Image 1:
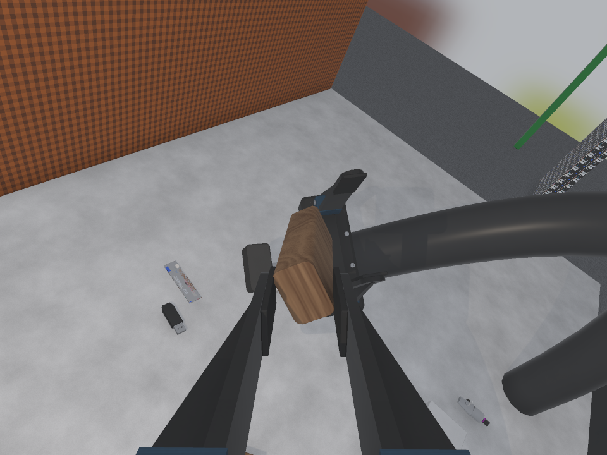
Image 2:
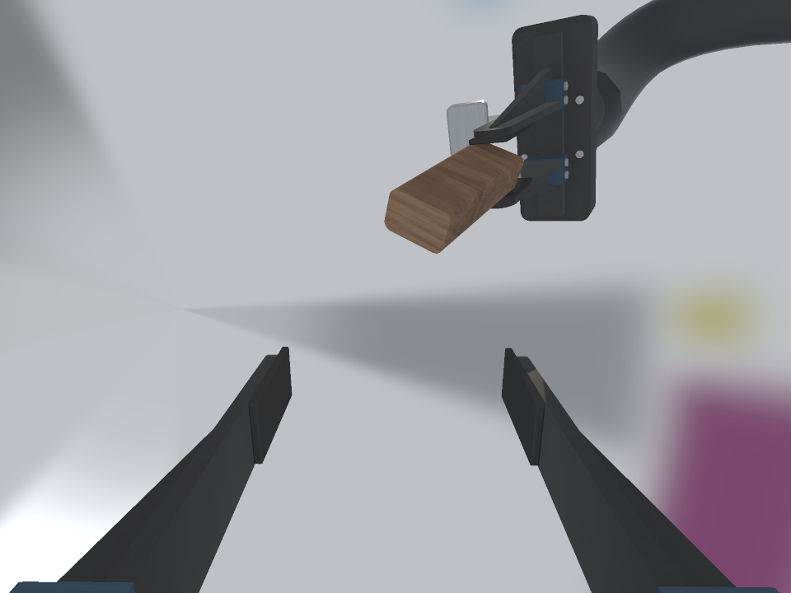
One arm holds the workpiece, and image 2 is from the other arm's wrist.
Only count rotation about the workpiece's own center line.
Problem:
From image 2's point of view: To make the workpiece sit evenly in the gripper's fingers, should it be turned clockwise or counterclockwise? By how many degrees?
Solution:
Counterclockwise, 25 degrees
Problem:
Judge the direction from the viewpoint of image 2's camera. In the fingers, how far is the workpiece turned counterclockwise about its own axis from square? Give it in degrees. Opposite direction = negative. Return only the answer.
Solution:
-25
